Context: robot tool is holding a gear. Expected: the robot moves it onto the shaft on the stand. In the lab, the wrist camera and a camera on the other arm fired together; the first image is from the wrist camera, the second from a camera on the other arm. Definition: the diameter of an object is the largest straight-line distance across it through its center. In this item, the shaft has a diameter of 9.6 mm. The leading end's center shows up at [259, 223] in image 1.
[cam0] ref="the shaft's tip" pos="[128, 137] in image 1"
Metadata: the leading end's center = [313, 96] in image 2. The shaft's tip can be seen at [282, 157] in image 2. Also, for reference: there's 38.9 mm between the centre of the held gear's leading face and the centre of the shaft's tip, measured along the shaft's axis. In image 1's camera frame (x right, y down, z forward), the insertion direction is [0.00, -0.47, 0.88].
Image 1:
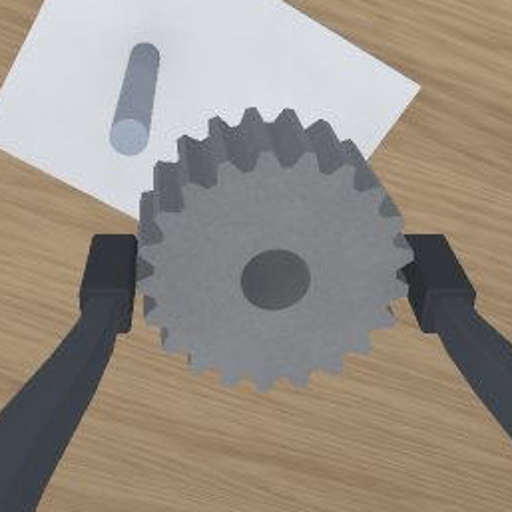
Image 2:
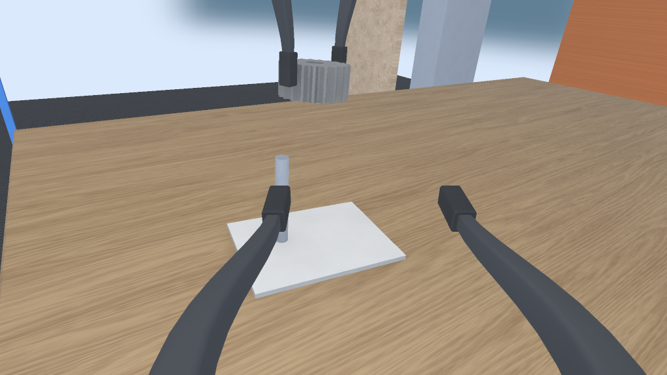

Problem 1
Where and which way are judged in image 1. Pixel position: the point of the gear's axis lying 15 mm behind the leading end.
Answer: [269, 258]
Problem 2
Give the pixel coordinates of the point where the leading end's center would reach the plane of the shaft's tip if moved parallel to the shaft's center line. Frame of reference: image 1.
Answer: [249, 150]
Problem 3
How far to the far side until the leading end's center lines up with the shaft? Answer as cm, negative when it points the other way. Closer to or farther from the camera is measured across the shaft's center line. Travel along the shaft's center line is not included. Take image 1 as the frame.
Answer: -0.3
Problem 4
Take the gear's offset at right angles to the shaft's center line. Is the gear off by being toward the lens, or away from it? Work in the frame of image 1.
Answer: Away from the lens, 3 mm.
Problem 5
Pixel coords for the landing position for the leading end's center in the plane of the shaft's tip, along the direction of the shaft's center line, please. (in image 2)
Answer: [311, 147]
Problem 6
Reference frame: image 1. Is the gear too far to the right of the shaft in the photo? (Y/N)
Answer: Y
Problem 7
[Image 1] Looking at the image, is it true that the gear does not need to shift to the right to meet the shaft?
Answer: Yes
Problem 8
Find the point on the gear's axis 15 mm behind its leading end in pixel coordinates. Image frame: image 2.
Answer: [314, 74]
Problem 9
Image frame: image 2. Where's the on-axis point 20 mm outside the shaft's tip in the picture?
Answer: [282, 130]
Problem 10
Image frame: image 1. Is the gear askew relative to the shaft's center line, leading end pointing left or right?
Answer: left
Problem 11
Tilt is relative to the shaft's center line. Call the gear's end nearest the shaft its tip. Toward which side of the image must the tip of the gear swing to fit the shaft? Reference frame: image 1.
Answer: Right
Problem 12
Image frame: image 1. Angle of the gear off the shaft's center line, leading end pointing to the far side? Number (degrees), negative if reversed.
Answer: 1.4
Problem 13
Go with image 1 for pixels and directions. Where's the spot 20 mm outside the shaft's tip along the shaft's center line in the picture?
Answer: [122, 170]
